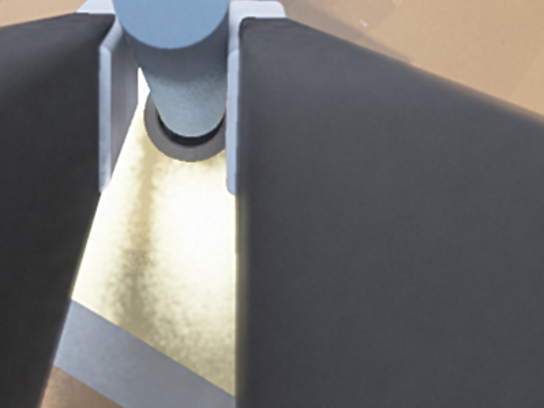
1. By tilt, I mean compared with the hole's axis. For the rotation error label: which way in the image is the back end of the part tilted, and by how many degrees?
Left, 2°
